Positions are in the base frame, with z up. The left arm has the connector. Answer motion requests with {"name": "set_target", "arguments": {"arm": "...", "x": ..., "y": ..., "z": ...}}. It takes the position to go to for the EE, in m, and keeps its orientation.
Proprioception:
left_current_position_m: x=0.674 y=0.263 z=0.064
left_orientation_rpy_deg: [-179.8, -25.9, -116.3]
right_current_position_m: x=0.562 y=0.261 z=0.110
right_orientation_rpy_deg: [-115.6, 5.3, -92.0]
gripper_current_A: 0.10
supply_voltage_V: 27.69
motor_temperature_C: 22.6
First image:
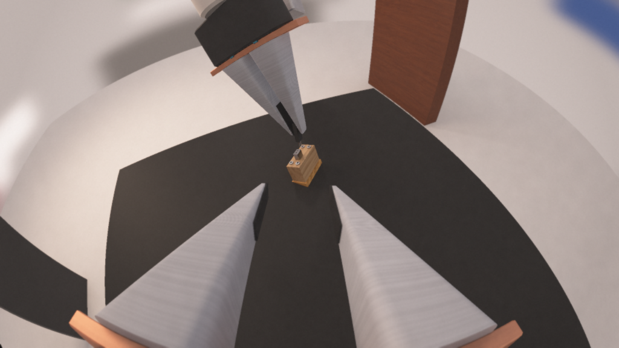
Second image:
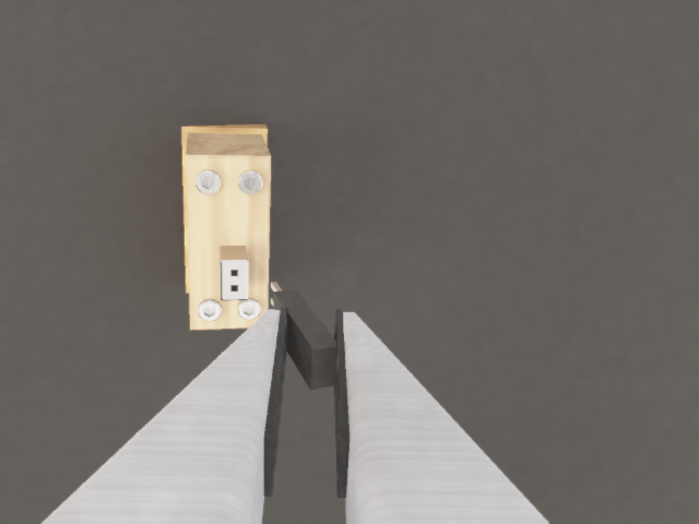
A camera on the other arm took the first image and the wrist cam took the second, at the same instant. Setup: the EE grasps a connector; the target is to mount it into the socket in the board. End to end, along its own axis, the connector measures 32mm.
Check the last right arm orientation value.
[-115.6, 5.3, -92.0]
